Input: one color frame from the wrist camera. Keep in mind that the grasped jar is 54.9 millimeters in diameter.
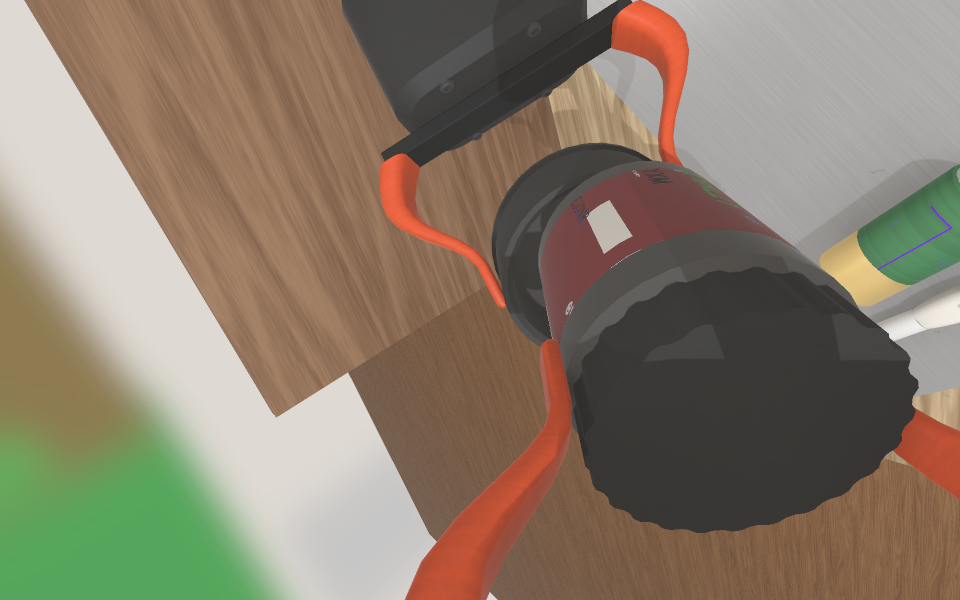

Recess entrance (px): (607, 275)
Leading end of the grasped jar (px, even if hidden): (630, 252)
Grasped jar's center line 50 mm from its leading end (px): (693, 358)
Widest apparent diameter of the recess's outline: 195 px
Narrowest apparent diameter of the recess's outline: 161 px
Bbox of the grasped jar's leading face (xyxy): [544, 166, 719, 322]
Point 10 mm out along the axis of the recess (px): (615, 289)
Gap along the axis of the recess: 14.4 mm
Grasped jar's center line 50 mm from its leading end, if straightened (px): (709, 351)
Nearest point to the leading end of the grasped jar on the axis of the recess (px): (620, 295)
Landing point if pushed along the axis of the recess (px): (616, 234)
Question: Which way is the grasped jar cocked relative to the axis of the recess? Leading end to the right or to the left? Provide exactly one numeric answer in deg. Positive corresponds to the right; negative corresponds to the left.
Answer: 3
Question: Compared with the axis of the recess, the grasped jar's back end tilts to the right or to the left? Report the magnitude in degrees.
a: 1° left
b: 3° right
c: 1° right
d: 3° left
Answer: d
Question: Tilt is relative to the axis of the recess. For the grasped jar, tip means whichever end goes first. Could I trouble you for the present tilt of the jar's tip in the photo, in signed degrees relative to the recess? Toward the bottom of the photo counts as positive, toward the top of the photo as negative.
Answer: -2°
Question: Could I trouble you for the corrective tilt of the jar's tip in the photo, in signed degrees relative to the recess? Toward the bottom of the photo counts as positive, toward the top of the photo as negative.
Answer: +2°
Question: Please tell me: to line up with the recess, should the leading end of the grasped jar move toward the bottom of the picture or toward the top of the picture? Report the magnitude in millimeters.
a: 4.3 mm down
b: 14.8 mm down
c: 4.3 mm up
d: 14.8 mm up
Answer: b
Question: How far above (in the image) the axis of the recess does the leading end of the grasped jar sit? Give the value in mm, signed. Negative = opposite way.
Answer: 14.8
